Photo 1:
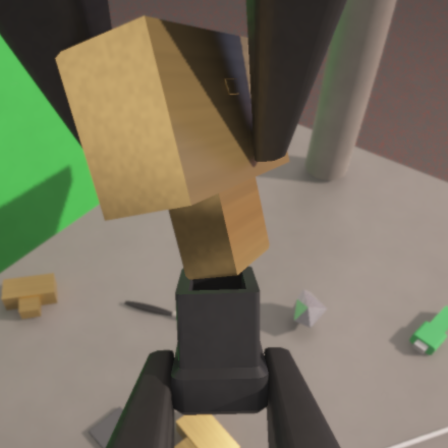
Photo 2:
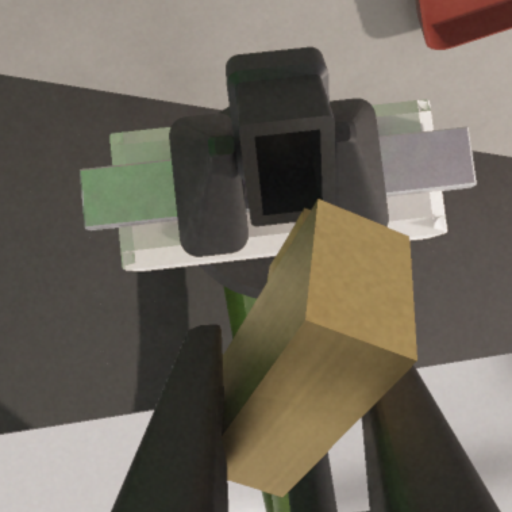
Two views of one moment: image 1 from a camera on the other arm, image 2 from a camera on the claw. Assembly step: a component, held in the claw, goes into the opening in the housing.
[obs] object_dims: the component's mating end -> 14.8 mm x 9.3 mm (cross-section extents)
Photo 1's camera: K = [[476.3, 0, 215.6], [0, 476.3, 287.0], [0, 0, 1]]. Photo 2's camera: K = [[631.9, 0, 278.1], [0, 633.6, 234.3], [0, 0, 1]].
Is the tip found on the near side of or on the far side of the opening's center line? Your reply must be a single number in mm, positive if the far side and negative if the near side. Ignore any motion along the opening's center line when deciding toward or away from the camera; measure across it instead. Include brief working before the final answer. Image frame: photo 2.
Photo 2: tip at (311, 245), opening at (290, 174)
Photo 1: tip at (230, 263), opening at (217, 278)
Let g be the gap along the axis, d the offset away from photo 2's camera, and s the offset to the right in photo 2
s ≈ 1.2 mm
In photo 2 it looks 12.6 mm out along the axis: 0.58 g + 0.82 d - 0.01 s = 12.6
In photo 1 it looks 2.5 mm out along the axis: 0.97 g - 0.25 d + 0.03 s = 2.5
Solving: g = 5.5 mm, d = 11.5 mm
Final answer: 11.5

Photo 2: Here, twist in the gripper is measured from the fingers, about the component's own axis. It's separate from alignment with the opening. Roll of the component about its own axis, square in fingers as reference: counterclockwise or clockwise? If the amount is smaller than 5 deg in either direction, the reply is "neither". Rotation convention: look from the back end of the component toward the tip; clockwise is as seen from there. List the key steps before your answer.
Across its tip, its midline runs from (287, 236) to (334, 254)
Square in the fingers, that would run from (285, 244) to (337, 246)
So it's rolled about 26° clockwise
Final answer: clockwise

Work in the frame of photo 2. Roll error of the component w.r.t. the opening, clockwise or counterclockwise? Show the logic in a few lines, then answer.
Across its tip, its midline runs from (287, 236) to (334, 254)
Matched to the opening, that would run from (285, 244) to (337, 246)
So it's rolled about 27° clockwise
Final answer: clockwise

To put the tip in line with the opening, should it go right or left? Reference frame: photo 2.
left

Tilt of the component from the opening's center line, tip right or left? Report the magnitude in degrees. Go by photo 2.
right, 12 deg

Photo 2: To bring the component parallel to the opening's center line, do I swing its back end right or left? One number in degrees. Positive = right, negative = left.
12
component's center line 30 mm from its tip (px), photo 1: (187, 79)
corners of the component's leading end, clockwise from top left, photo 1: (189, 279), (224, 254), (268, 249), (237, 275)
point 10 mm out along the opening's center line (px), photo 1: (215, 228)
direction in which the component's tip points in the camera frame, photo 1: [0.23, 0.93, 0.28]
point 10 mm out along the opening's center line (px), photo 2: (297, 211)
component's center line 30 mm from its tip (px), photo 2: (295, 393)
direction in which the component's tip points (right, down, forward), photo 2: [0.11, -0.66, 0.74]
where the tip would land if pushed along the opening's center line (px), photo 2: (307, 225)
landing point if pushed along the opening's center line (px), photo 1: (231, 294)
